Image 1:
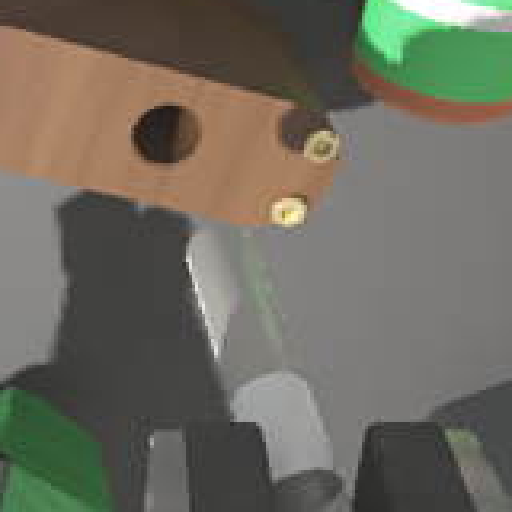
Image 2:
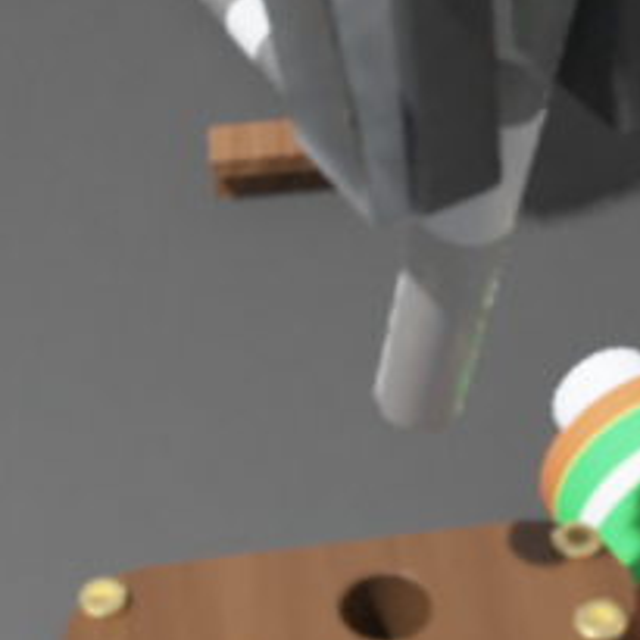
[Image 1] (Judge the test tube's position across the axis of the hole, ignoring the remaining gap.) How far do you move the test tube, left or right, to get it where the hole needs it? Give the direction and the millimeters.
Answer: 4.0 mm left
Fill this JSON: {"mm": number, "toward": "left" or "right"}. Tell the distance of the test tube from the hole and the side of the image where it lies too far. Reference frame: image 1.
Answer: {"mm": 4.0, "toward": "right"}
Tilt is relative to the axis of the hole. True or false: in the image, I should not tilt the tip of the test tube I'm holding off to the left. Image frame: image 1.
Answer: True
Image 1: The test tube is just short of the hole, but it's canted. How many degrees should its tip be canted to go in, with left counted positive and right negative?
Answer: -4°
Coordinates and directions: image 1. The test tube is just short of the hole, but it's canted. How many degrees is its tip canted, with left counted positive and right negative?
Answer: +4°
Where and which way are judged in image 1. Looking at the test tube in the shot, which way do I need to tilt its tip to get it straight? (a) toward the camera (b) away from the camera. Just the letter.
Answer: b
